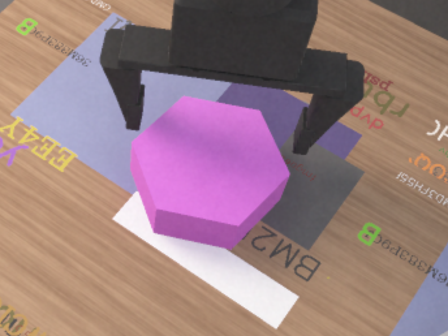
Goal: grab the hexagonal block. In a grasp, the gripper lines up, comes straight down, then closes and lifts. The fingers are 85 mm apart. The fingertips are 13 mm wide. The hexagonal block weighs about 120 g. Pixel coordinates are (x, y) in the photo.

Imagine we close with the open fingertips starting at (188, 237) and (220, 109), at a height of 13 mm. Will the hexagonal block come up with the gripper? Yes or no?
Yes
